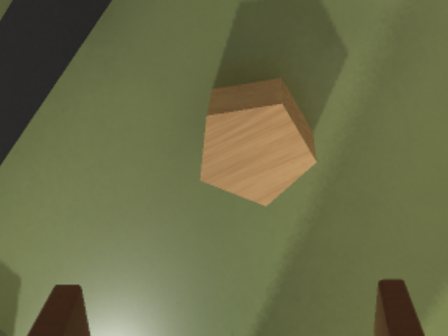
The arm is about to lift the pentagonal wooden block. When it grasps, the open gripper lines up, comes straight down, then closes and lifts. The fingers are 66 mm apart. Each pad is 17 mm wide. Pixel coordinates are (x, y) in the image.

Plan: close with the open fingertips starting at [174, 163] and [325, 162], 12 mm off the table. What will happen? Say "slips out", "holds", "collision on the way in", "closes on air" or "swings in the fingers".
holds
